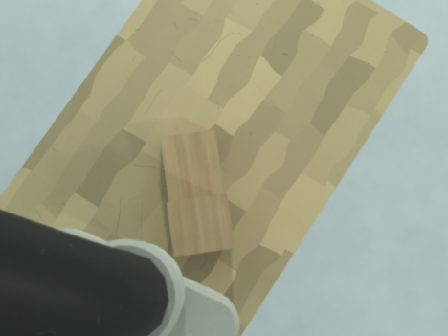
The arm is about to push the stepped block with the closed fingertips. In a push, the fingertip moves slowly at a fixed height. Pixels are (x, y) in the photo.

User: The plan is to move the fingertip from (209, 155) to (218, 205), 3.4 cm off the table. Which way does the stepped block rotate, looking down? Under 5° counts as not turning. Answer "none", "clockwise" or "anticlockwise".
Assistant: clockwise
